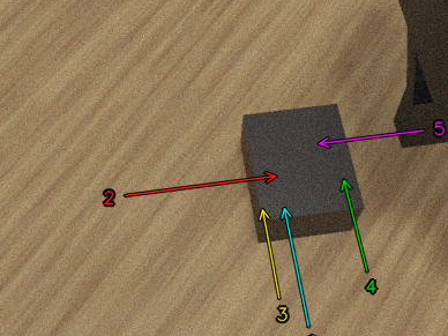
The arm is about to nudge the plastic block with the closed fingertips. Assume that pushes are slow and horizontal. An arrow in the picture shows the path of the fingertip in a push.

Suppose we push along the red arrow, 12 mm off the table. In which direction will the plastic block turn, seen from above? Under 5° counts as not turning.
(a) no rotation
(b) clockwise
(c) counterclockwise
a
